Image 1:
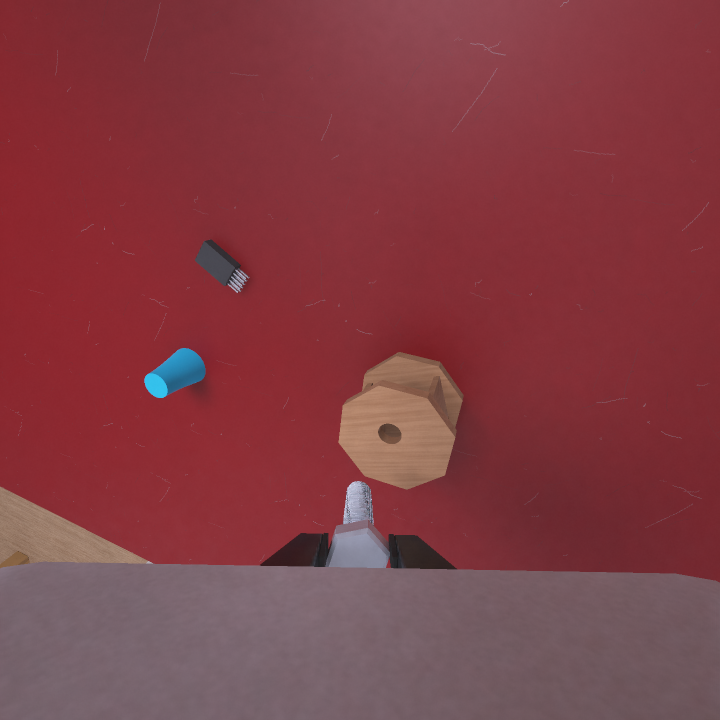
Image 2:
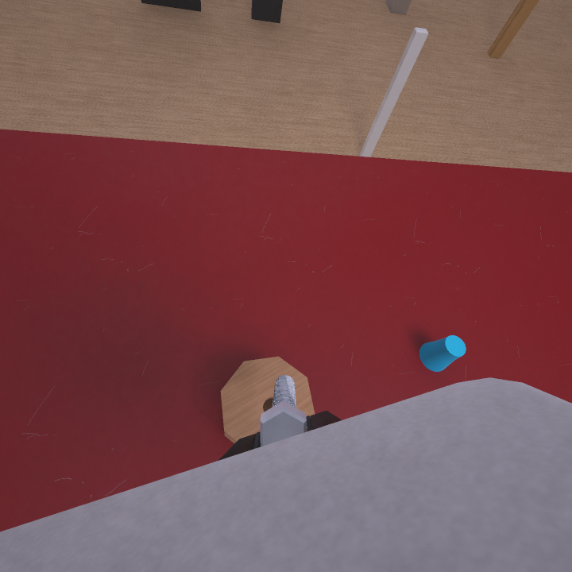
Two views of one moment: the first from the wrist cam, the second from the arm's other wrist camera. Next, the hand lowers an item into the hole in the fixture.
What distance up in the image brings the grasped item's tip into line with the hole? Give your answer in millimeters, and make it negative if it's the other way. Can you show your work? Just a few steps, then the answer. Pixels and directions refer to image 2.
Tip at [284, 384], hole at [272, 407]
Gap along the axis ≈ 35.2 mm
Pushed straight in, it lands at [275, 396]
Its miss has a component of 11.0 px up in the image
Scale that way ≈ 1.78 px/mm
Offset = 11.0 / 1.78 = 6.2 mm
So: -6.2
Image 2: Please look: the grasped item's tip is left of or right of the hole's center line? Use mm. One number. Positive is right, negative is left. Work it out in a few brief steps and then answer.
Tip at [284, 384], hole at [272, 407]
Gap along the axis ≈ 35.2 mm
Pushed straight in, it lands at [275, 396]
Its miss has a component of 2.8 px right
Scale that way ≈ 1.69 px/mm
Offset = 2.8 / 1.69 = 1.7 mm
So: 1.7
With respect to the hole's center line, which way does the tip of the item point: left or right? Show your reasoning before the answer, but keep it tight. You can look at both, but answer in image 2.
Tip at [284, 384]
50 mm back along its center line: [283, 429]
If it were straight, that would be at [306, 356]
The difference has a component of 19.9 px left
At about 2.77 px/mm, that's 19.9 / 2.77 = 7.2 mm
Its back end leans asin(7.2 / 50) = 8° that way, so its tip points right
So: Right
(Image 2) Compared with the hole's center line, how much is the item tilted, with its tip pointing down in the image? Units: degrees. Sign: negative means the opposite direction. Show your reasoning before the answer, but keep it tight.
Tip at [284, 384]
50 mm back along its center line: [283, 429]
If it were straight, that would be at [306, 356]
The difference has a component of 69.8 px down in the image
At about 2.92 px/mm, that's 69.8 / 2.92 = 23.9 mm
Its back end leans asin(23.9 / 50) = 29° that way, so its tip points up in the image
So: -29
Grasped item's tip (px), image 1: [358, 492]
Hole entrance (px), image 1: [389, 434]
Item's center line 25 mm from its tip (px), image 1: [358, 517]
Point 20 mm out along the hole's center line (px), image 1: [377, 460]
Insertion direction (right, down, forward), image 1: [0.31, -0.40, 0.86]
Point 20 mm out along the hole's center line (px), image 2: [277, 401]
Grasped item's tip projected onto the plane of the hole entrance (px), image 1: [382, 442]
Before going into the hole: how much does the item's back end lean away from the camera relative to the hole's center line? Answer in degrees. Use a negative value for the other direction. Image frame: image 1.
-29
